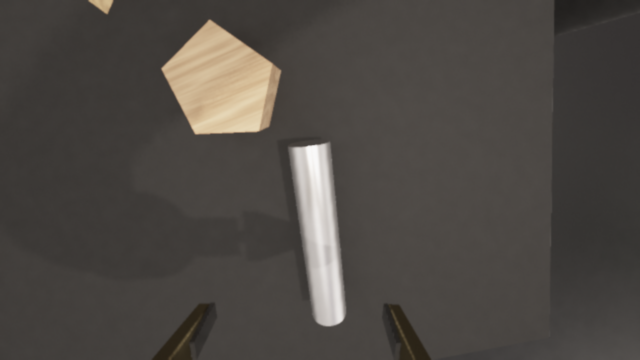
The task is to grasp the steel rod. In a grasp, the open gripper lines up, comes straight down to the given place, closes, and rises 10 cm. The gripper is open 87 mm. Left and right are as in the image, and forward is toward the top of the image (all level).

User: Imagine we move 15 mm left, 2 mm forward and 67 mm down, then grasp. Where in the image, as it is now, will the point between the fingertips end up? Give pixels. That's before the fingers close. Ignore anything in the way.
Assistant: [286, 239]

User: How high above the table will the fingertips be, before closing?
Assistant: 11 mm

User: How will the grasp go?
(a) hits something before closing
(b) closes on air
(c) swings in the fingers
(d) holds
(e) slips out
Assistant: d

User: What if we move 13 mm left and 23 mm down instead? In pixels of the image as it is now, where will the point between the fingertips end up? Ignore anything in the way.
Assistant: [281, 280]

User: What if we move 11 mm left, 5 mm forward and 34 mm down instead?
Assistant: [286, 262]

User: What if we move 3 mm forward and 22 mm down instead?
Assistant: [302, 277]

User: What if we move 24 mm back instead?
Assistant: [300, 344]

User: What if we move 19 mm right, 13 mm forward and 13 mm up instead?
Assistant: [337, 309]

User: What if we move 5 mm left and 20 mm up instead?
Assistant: [285, 345]

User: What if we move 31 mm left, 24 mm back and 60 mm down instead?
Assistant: [266, 273]
